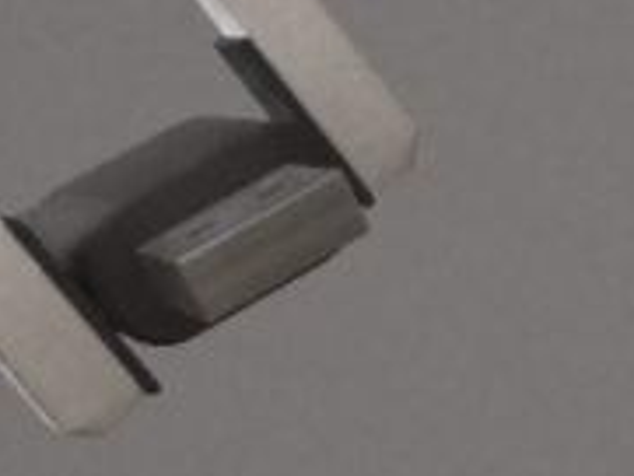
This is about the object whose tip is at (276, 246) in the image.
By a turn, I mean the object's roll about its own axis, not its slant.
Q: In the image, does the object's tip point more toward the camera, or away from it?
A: toward

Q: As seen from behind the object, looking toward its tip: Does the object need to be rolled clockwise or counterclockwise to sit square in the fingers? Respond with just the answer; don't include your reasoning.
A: clockwise

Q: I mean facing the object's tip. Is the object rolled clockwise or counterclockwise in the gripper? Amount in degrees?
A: clockwise, 11 degrees

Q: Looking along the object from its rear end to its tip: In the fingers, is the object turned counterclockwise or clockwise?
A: counterclockwise
